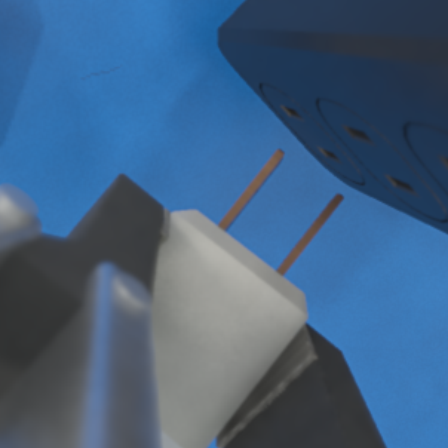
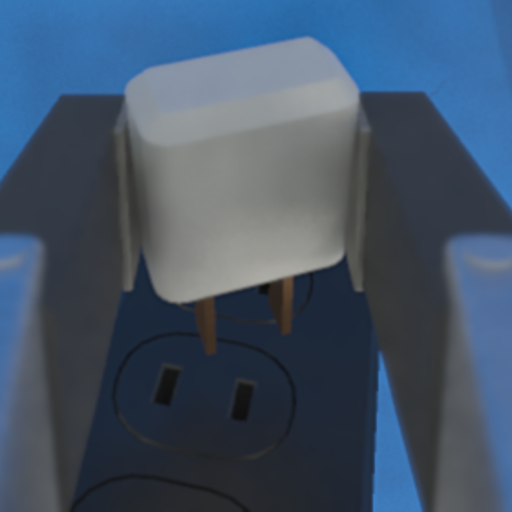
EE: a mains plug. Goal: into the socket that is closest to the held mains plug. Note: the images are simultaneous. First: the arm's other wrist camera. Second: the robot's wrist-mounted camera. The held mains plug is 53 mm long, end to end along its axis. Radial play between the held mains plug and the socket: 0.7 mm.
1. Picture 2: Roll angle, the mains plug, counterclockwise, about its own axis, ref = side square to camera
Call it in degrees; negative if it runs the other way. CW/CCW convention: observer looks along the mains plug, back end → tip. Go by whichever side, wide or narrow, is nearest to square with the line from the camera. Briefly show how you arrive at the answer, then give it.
Across its tip, its midline runs from (201, 340) to (283, 318)
Square to the camera, that would run from (199, 329) to (286, 329)
So it's rolled about 18° counterclockwise
So: 18

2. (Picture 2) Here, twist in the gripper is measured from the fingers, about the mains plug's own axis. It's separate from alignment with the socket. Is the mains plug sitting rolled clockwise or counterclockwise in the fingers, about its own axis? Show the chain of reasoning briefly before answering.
Across its tip, its midline runs from (201, 340) to (283, 318)
Square in the fingers, that would run from (199, 329) to (286, 329)
So it's rolled about 18° counterclockwise
So: Counterclockwise

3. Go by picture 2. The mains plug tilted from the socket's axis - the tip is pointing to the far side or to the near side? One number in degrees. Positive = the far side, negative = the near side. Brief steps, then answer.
If it were straight, the mains plug would be seen about 44° from end-on
It's seen about 37° from end-on
Its back end leans 44 - 37 = 7° to the near side, so its tip points to the far side
So: 7

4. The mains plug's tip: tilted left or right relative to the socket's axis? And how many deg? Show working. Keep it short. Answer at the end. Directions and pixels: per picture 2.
Tip at (243, 329)
50 mm back along its center line: (241, 89)
If it were straight, that would be at (270, 65)
The difference has a component of 27.4 px left
At about 7.52 px/mm, that's 27.4 / 7.52 = 3.6 mm
Its back end leans asin(3.6 / 50) = 4° that way, so its tip points right
So: Right, 4°

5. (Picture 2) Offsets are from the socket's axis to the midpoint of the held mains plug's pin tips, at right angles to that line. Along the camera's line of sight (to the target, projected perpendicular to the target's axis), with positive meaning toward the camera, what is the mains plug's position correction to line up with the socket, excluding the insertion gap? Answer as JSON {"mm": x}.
{"mm": 5.4}

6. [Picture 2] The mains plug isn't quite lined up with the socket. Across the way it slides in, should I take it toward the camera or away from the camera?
toward

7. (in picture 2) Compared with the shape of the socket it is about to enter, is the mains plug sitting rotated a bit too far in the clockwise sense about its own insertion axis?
No

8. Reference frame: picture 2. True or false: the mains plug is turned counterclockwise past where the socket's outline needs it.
True
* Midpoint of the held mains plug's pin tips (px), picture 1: (309, 175)
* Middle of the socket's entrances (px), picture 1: (380, 160)
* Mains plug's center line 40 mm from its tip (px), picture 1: (169, 354)
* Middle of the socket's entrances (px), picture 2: (204, 392)
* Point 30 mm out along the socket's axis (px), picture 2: (215, 253)
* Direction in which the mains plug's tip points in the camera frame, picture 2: [0.03, 0.80, 0.60]
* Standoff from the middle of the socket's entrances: 9.5 mm
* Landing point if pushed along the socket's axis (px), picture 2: (238, 369)
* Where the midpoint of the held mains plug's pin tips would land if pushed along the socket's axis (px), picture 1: (348, 136)

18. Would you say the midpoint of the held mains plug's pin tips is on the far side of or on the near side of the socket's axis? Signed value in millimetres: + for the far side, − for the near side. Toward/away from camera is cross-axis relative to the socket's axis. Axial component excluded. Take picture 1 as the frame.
3.2

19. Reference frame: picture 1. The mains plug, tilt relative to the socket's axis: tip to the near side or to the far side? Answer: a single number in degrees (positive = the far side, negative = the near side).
5

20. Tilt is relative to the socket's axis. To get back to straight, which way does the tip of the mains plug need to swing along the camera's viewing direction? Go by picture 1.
Toward the camera
